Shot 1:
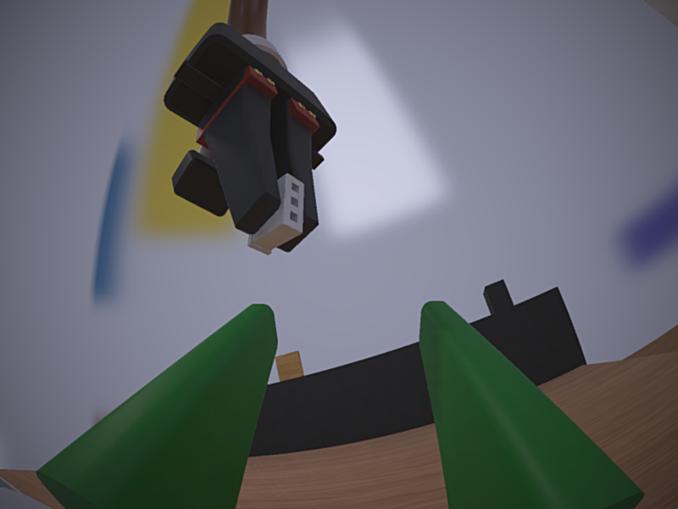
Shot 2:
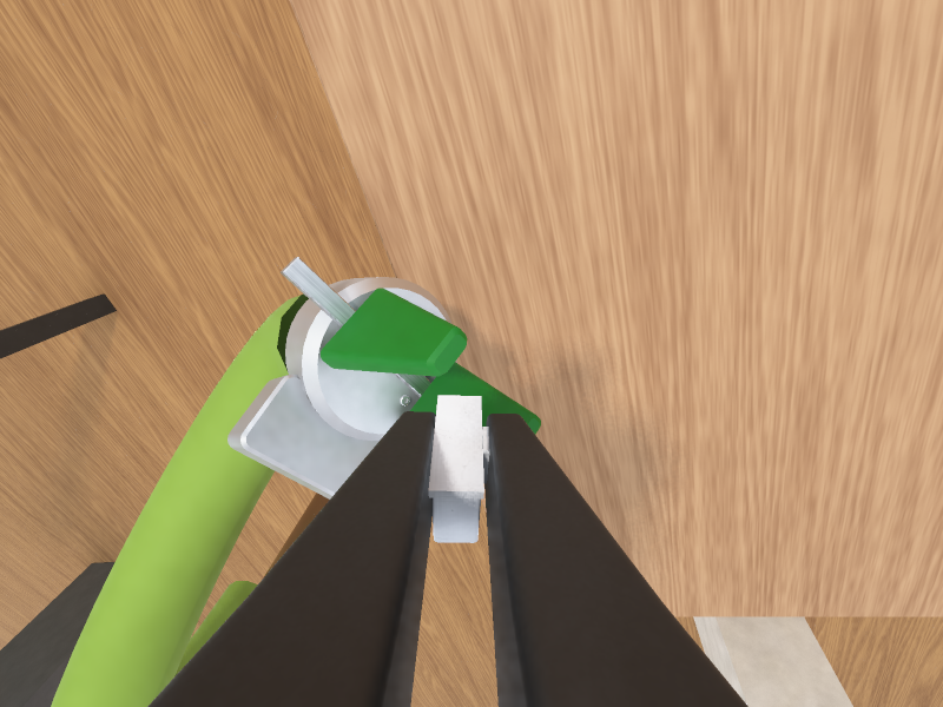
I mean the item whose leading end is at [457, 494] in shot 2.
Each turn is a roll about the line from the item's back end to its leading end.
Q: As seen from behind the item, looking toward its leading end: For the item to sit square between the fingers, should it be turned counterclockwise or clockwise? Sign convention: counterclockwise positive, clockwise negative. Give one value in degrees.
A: 0
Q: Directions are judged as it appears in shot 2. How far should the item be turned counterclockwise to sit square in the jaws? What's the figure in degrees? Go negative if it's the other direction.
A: 0
